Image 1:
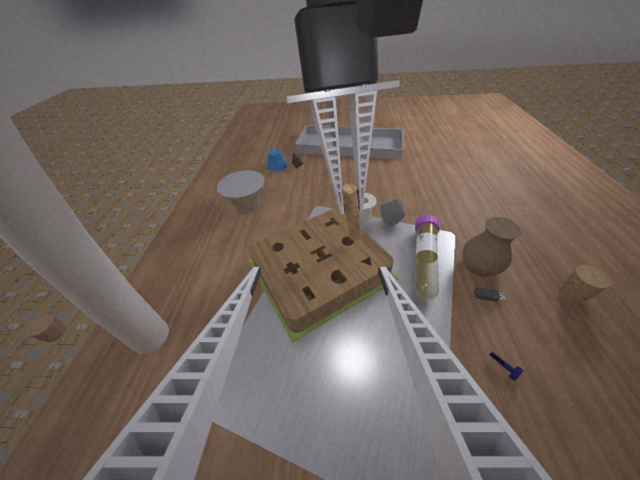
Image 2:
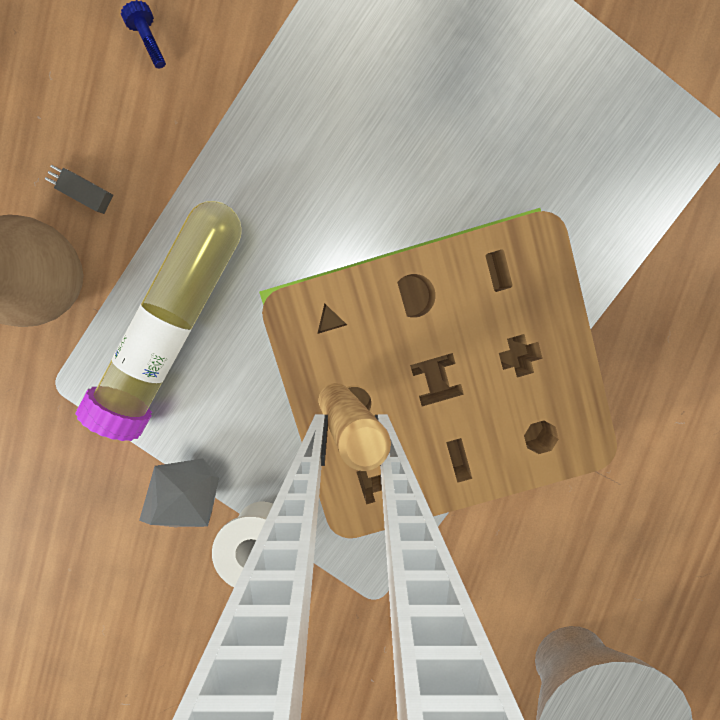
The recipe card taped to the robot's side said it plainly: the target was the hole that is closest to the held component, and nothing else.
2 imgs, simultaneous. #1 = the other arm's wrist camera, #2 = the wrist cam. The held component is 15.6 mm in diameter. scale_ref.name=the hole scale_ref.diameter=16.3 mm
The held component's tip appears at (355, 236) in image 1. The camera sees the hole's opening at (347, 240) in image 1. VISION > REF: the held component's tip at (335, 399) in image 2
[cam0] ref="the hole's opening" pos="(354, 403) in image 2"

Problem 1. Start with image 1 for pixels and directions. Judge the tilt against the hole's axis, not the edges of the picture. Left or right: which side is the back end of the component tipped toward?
Left

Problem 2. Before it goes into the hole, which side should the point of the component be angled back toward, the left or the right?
It should be angled back toward the left.

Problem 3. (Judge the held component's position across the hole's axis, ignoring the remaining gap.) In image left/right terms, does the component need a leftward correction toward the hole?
Yes

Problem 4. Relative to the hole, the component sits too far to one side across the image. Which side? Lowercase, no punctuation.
right

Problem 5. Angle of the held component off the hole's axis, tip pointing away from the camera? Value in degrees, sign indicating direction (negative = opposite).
5

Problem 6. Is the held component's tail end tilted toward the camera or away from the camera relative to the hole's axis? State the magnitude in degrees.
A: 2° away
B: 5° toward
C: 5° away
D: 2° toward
B

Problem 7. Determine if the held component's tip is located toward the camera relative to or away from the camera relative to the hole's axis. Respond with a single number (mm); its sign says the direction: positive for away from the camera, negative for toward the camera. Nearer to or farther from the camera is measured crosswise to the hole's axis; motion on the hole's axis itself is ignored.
-1
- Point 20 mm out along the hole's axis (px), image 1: (347, 230)
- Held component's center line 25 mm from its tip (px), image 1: (353, 223)
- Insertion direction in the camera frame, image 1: [0.05, 0.70, 0.71]
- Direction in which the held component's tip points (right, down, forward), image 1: [0.18, 0.63, 0.75]
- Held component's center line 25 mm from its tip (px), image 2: (341, 409)
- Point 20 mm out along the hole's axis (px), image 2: (354, 413)
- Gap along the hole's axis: 9 mm
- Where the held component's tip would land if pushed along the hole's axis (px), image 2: (335, 395)
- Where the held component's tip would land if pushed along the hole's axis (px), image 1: (355, 241)
